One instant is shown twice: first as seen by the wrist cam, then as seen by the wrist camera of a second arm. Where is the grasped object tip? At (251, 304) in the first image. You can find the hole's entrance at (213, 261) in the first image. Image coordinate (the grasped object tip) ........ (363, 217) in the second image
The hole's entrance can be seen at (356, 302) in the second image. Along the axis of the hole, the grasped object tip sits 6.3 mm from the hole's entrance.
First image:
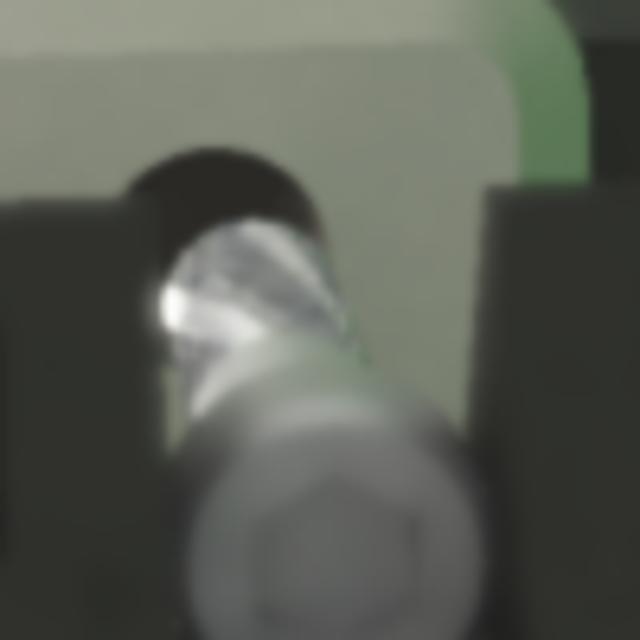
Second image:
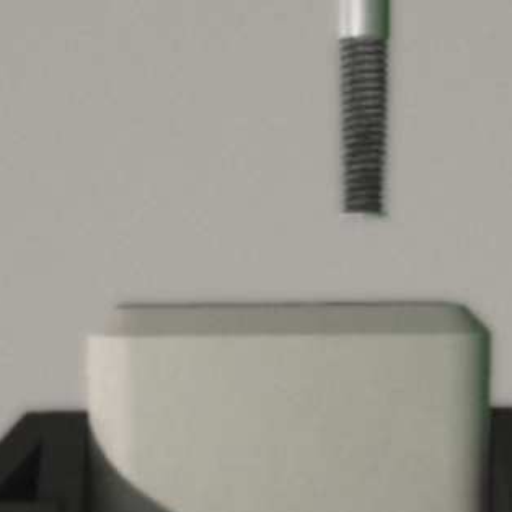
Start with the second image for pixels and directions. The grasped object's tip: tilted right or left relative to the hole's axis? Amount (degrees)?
0°
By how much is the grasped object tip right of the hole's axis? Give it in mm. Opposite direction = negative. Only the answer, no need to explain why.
0.5
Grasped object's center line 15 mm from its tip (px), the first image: (296, 444)
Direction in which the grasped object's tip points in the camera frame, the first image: [-0.02, -0.19, 0.98]
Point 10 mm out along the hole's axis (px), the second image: (357, 167)
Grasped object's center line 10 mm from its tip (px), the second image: (364, 79)
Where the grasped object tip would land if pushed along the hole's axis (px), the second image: (363, 302)
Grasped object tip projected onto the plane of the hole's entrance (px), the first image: (234, 254)
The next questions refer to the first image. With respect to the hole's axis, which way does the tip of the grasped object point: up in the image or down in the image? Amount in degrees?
0°
